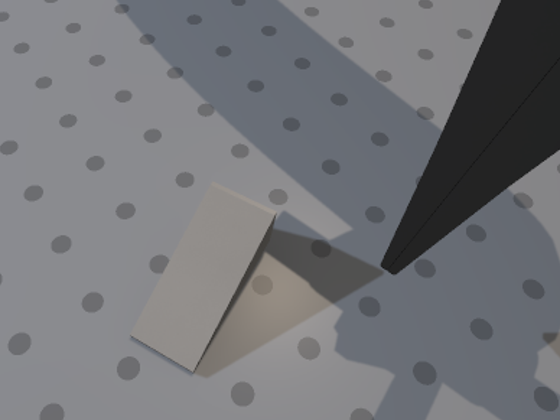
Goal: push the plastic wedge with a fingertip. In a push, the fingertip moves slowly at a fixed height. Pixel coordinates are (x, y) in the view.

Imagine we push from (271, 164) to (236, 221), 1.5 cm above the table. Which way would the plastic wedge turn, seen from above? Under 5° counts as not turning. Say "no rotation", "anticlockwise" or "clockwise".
no rotation

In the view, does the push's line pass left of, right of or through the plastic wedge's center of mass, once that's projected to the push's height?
Through it

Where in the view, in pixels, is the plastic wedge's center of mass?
(214, 261)

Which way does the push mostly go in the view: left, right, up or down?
down
